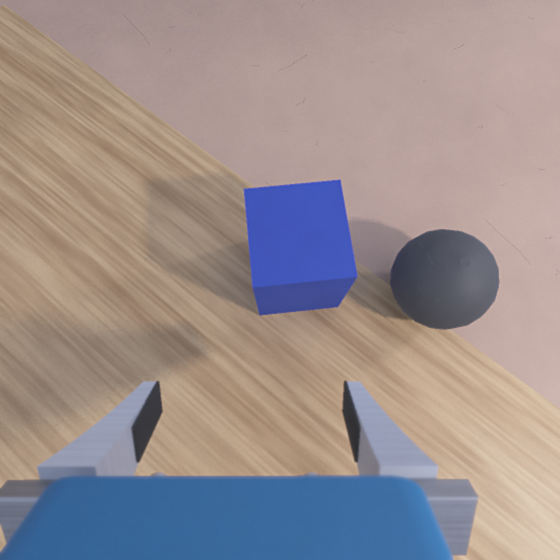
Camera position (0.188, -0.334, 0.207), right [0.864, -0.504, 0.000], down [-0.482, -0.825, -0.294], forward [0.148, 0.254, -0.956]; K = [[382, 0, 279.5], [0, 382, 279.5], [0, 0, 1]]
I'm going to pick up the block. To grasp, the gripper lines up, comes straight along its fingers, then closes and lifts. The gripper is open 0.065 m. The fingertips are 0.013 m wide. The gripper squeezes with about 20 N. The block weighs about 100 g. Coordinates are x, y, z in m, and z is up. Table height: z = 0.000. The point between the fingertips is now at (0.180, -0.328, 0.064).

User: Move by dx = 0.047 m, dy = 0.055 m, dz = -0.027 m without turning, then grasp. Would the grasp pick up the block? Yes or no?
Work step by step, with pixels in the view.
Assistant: Open fingertips: (218, 242) and (353, 242)
Their height above the table: 0.036 m
Way in: clear.
The fingers overlap it by 0.028 m from their tips.
Width at the pads: 0.043 m
Once gripped, the pads press on it head-on.
Weight: about 100 g
Center of mass: (295, 254)
The pads can hold that.
Answer: Yes

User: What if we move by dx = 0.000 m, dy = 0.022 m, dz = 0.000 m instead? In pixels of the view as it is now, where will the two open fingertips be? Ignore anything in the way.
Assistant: (136, 342) and (310, 342)

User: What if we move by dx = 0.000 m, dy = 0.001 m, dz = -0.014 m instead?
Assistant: (171, 394) and (336, 394)

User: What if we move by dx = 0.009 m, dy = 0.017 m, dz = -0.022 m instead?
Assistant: (178, 350) and (330, 350)
